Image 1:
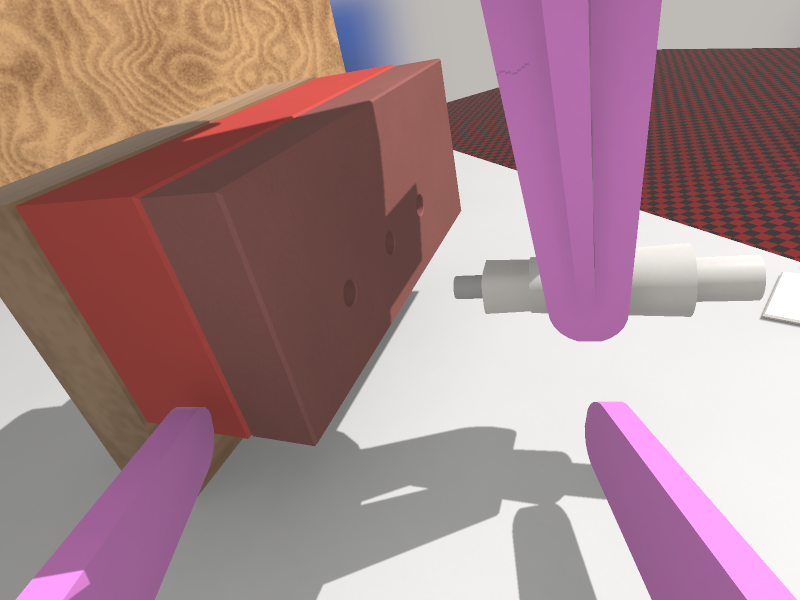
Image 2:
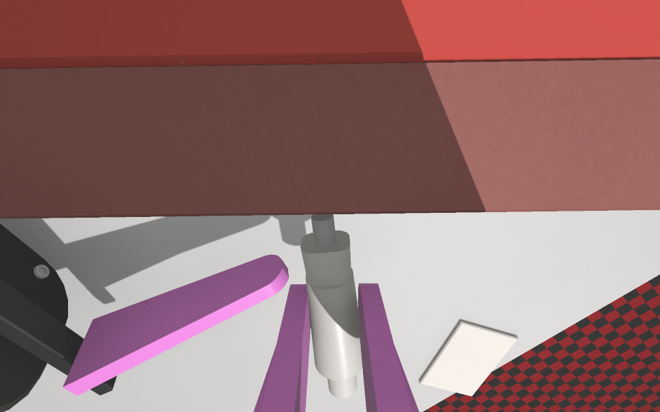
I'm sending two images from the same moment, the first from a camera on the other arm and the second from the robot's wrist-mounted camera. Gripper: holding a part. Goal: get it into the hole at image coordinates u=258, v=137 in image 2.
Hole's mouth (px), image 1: (350, 293)
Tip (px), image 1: (455, 287)
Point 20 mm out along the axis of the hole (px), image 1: (435, 295)
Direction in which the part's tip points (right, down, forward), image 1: [-0.94, 0.02, 0.33]
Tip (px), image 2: (322, 215)
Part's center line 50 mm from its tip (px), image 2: (340, 365)
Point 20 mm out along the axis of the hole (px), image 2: (268, 225)
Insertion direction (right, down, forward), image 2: [-0.01, -0.89, -0.45]
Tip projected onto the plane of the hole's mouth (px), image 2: (319, 129)
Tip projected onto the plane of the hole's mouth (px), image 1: (375, 286)
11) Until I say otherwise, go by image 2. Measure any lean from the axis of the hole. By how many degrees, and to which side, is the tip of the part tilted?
5° to the left
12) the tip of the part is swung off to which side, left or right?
left
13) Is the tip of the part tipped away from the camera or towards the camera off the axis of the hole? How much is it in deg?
Away, 1°
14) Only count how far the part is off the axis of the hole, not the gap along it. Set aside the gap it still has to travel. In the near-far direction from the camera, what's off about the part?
It's too far from the camera.
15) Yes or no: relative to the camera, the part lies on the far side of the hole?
Yes
